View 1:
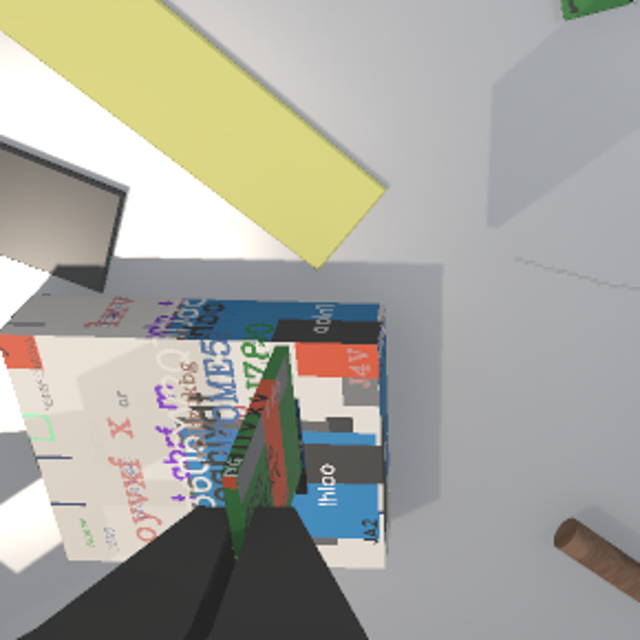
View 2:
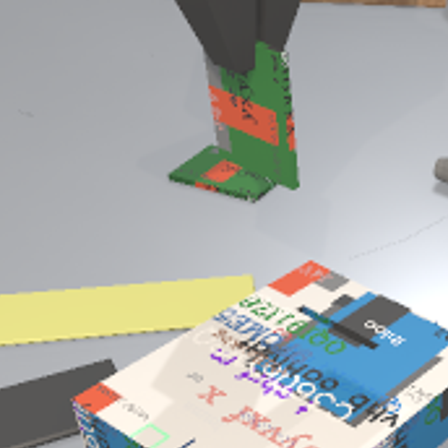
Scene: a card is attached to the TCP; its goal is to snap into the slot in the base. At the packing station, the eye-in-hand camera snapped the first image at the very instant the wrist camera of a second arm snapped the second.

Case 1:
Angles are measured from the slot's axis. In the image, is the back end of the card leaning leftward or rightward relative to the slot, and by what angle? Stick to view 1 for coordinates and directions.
Leftward, 1.7°
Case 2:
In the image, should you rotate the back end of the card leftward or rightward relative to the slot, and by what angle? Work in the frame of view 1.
Rightward, 1.7°
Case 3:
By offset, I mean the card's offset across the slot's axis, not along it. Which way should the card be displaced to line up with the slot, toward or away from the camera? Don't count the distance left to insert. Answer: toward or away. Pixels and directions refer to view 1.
away
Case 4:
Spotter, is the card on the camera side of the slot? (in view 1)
Yes
